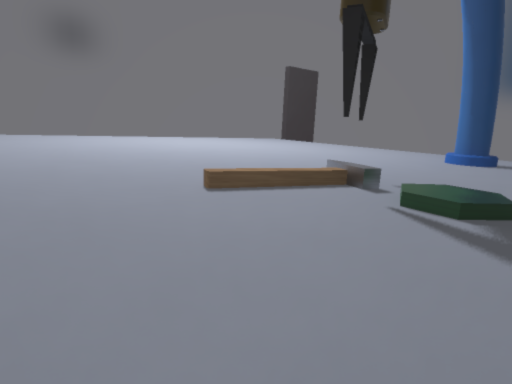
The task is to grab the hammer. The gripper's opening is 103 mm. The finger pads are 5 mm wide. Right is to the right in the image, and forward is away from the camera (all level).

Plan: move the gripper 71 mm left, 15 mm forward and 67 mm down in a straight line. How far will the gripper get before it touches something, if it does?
About 81 mm
